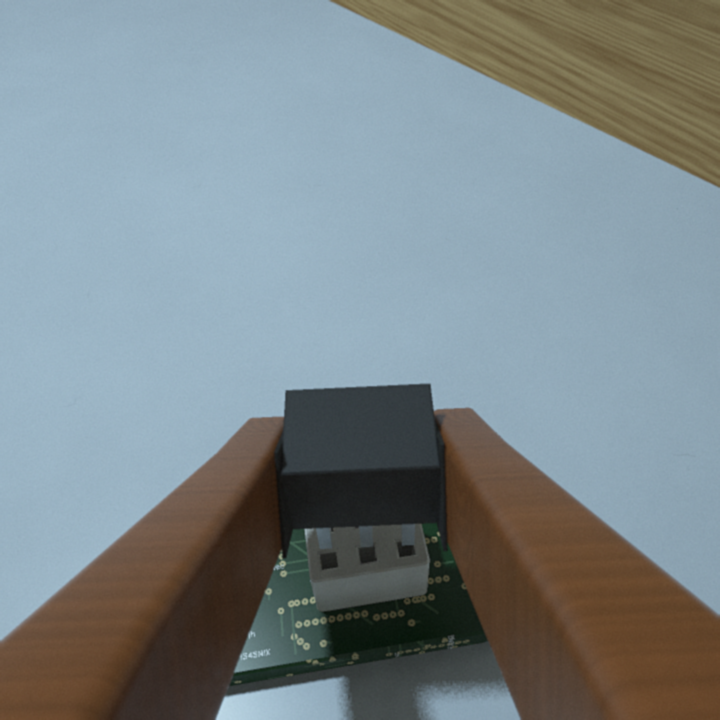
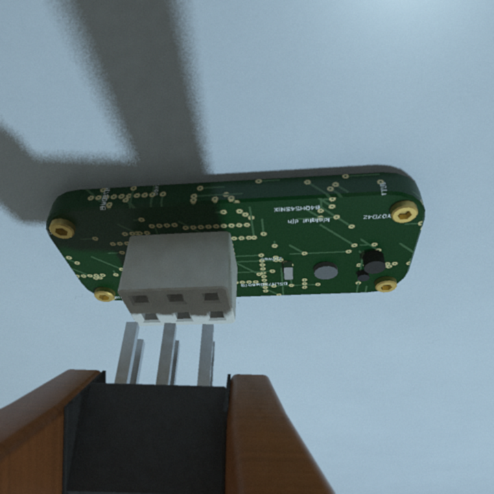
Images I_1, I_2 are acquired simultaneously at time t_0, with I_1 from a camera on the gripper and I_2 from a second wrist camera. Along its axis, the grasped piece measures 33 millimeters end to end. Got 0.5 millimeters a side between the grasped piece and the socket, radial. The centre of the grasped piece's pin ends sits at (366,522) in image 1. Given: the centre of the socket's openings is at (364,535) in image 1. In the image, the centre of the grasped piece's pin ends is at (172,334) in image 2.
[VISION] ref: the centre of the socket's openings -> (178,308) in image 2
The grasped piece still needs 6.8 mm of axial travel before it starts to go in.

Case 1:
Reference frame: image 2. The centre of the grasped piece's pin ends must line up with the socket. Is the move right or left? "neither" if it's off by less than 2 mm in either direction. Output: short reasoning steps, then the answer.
Tip at (172,334), socket at (178,308)
Gap along the axis ≈ 6.8 mm
Pushed straight in, it lands at (176,307)
Its miss has a component of 2.9 px left
Scale that way ≈ 4.41 px/mm
Offset = 2.9 / 4.41 = 0.7 mm
Answer: neither
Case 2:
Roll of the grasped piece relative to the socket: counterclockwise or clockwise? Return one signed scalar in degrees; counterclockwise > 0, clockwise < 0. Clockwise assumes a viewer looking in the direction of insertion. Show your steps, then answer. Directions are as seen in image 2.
Across its tip, its midline runs from (130,333) to (214,335)
Matched to the socket, that would run from (131,335) to (214,333)
So it's rolled about 7° clockwise
Answer: -7
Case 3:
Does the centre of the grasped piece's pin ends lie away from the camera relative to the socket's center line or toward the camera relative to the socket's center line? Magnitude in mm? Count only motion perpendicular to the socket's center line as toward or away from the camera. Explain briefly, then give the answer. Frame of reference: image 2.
Image 2: tip at (172,334), socket at (178,308)
Image 1: tip at (366,522), socket at (364,535)
Let g be the gap along the axis, d the offset away from image 2's camera, and s the offset to the right in image 2
s ≈ -0.7 mm
In image 2 it looks 5.7 mm out along the axis: 0.87 g + 0.49 d = 5.7
In image 1 it looks 2.5 mm out along the axis: 0.45 g + 0.88 d + 0.18 s = 2.5
Solving: g = 6.8 mm, d = -0.5 mm
Answer: Toward, 0.5 mm
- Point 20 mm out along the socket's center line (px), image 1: (360,486)
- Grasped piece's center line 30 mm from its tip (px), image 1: (359,436)
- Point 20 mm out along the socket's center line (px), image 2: (168,394)
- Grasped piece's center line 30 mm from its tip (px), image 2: (153,485)
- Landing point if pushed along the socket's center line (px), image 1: (367,538)
